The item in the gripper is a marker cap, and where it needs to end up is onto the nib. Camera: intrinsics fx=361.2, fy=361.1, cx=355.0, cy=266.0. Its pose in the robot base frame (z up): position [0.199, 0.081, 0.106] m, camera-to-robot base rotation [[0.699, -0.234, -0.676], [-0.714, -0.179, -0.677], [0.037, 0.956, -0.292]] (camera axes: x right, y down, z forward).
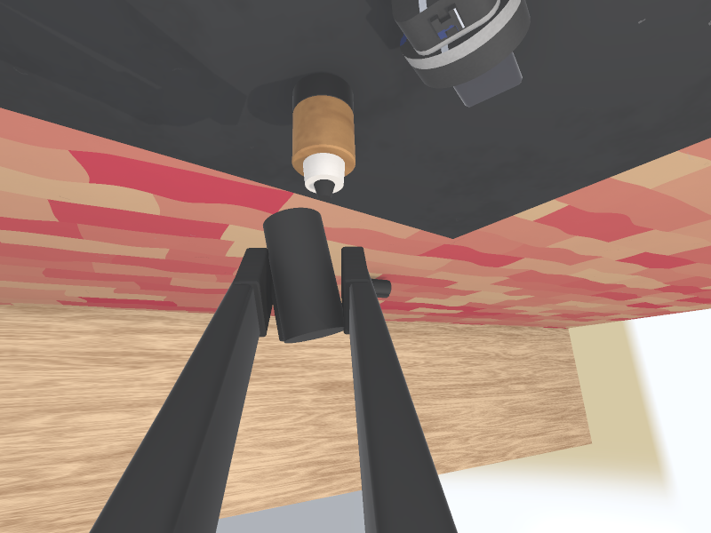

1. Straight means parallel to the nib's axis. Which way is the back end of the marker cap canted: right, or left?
It's canted right.

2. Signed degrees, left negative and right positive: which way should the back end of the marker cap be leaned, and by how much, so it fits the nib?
-11.5°

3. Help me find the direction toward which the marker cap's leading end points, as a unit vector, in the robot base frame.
[-0.13, 0.15, -0.98]

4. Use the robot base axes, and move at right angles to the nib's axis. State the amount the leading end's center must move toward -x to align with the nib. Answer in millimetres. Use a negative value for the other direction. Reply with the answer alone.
0.5

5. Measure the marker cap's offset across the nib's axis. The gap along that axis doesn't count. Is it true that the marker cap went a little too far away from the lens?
No

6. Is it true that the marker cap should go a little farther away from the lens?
Yes

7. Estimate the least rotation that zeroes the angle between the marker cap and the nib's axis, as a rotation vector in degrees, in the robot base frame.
[-9, -8, 0]

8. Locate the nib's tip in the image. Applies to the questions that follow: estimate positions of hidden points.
[324, 198]

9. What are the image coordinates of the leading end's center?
[292, 221]

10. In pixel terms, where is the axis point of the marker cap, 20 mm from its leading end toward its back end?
[304, 280]

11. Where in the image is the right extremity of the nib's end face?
[331, 198]

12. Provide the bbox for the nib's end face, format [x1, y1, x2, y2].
[318, 195, 331, 201]

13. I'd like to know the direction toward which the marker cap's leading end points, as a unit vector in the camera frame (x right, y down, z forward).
[-0.23, -0.93, 0.27]

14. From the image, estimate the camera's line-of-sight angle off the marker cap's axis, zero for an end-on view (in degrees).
65.1

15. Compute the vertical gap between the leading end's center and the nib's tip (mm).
13.1

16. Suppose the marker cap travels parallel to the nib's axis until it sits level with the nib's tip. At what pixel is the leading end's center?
[292, 184]
